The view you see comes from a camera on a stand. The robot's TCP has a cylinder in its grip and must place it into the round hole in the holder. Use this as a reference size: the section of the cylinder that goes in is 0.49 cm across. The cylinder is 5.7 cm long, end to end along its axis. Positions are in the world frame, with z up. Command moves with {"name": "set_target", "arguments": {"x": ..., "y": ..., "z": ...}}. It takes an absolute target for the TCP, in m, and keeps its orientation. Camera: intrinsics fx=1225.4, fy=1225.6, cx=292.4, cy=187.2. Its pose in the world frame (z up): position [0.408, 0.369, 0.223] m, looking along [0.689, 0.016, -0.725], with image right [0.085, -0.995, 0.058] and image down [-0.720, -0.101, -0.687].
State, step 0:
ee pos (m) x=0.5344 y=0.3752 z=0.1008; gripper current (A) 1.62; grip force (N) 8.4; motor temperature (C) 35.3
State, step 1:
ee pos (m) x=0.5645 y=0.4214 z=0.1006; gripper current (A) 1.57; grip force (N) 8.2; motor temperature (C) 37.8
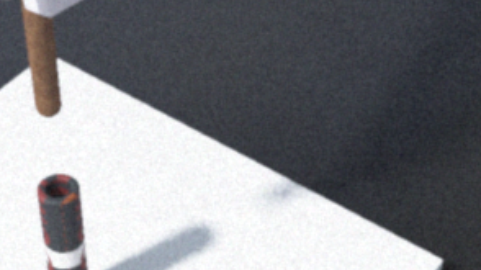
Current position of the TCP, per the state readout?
x=0.5645 y=0.4214 z=0.1006
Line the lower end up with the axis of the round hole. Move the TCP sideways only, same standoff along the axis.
{"name": "set_target", "arguments": {"x": 0.5646, "y": 0.4214, "z": 0.1006}}
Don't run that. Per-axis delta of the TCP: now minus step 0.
x=0.0301 y=0.0462 z=-0.0002
